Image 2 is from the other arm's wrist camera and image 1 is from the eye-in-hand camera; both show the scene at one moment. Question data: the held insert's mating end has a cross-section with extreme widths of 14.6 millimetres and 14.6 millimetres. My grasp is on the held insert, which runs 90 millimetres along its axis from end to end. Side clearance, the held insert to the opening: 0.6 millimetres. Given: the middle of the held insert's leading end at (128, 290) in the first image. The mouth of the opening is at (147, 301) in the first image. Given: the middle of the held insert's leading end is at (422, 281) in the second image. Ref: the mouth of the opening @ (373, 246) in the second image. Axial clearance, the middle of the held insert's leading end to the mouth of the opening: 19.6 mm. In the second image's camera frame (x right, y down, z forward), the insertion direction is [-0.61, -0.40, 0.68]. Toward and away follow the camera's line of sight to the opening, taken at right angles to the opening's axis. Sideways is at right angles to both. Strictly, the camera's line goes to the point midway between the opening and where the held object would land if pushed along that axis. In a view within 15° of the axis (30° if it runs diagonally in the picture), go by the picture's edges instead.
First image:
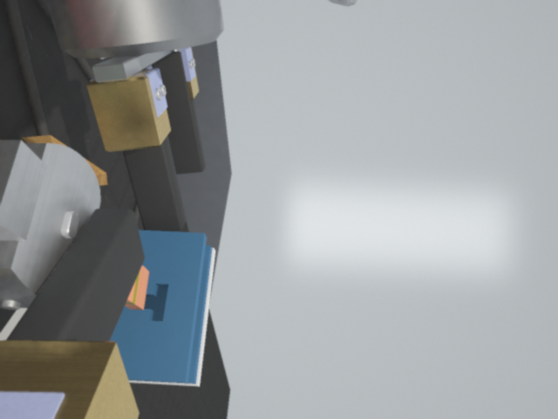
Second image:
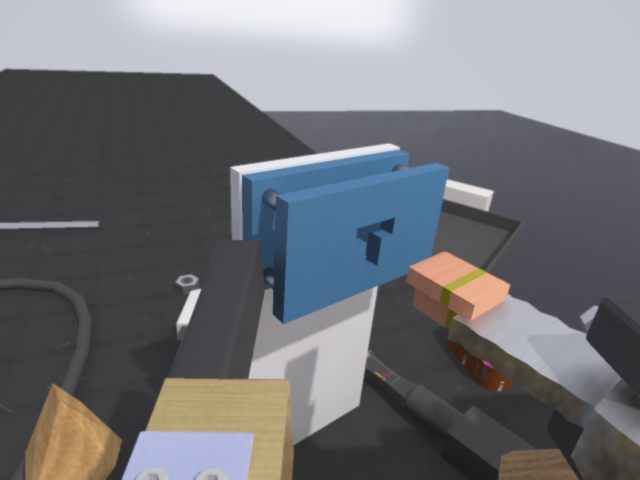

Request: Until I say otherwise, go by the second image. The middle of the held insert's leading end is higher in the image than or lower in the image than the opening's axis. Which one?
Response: Lower

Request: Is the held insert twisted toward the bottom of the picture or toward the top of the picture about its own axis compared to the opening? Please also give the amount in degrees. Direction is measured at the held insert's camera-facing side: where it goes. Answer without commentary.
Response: Down, 2 deg

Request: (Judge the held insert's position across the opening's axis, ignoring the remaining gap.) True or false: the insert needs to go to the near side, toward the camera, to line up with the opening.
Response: True

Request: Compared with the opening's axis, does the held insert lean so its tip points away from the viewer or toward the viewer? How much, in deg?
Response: 0 deg
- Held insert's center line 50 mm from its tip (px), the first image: (67, 248)
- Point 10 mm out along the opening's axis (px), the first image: (140, 296)
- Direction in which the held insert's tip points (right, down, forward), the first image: [0.01, 0.41, 0.91]
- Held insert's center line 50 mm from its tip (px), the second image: (617, 397)
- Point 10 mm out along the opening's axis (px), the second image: (397, 260)
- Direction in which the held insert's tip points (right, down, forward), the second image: [-0.61, -0.40, 0.68]
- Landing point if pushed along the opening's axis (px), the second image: (372, 251)
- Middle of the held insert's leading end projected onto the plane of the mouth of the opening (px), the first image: (143, 301)
